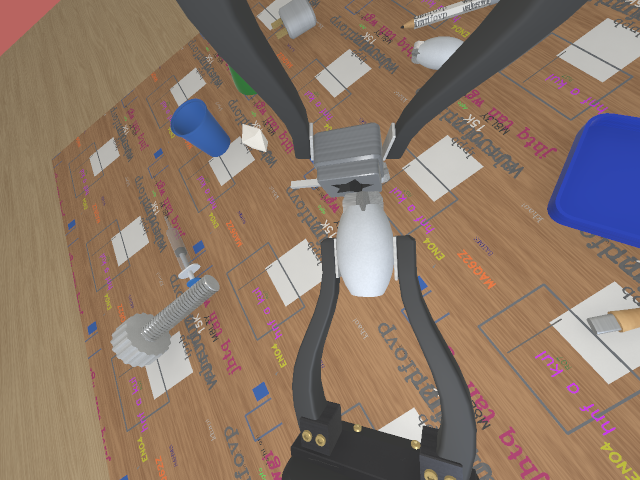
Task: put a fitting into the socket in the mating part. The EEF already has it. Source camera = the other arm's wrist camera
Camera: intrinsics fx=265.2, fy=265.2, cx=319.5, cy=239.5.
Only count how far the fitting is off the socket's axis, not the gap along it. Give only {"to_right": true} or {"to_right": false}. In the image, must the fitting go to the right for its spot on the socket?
{"to_right": false}
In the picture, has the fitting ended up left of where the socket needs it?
No
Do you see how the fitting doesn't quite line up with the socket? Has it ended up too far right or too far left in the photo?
It's ended up too far right.
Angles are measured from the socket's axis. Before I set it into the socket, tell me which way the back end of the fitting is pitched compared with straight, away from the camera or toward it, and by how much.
Away from the camera by 12°
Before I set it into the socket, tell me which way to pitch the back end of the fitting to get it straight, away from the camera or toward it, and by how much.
Toward the camera by 12°
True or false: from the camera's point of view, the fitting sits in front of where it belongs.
True
